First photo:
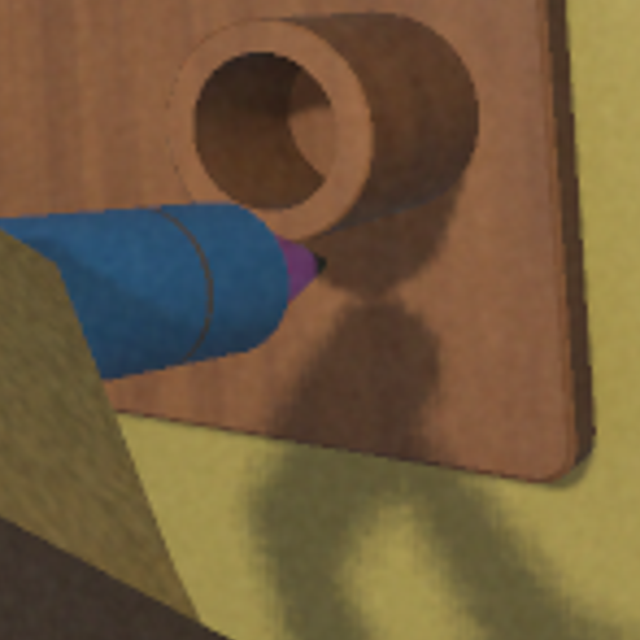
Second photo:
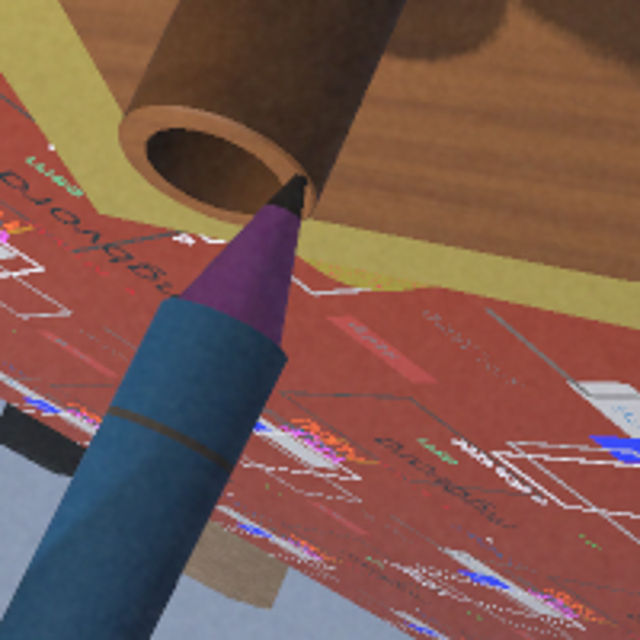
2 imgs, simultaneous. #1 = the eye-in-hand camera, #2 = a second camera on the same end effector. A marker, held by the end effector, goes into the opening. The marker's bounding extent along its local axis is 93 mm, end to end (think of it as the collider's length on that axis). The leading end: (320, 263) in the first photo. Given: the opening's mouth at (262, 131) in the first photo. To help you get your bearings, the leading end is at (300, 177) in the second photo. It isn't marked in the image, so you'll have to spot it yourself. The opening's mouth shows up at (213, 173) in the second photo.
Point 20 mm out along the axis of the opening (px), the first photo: (171, 147)
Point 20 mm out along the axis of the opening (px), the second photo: (149, 314)
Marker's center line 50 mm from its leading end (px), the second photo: (100, 578)
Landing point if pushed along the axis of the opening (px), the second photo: (310, 156)
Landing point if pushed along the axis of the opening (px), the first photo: (331, 259)
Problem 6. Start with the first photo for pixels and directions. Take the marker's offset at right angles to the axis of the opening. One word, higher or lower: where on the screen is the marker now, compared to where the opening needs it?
lower
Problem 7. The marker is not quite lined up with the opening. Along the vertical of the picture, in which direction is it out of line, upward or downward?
Downward
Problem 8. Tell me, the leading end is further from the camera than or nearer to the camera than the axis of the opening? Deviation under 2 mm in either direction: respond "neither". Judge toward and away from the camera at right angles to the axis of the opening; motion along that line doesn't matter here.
Nearer
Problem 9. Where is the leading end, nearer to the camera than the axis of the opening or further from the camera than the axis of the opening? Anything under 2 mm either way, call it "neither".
Nearer
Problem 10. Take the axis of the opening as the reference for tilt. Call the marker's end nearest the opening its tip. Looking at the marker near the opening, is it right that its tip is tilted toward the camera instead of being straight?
Yes
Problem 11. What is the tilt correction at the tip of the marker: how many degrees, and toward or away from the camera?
2° away from the camera
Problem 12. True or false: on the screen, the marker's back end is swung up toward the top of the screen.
True
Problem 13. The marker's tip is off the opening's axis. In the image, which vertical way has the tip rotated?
Down
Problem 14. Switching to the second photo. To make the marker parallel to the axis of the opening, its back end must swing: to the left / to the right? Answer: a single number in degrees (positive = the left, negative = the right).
-2
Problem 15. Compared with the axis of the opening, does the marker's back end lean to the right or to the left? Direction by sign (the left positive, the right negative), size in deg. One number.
2
